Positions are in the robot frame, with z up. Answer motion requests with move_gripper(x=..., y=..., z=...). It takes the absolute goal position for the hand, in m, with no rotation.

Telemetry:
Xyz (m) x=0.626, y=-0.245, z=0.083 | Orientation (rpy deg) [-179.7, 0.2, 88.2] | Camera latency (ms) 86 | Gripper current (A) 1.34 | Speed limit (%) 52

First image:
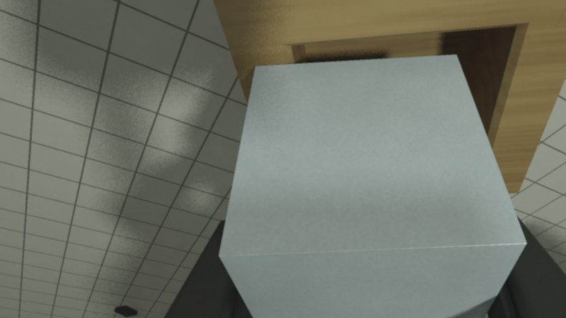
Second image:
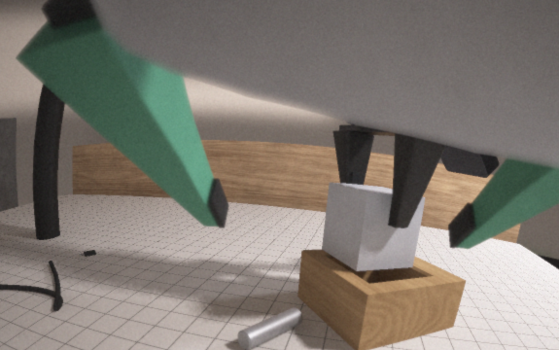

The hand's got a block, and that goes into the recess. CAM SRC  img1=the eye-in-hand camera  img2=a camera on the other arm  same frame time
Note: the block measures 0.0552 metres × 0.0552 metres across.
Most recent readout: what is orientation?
[-179.7, 0.2, 88.2]
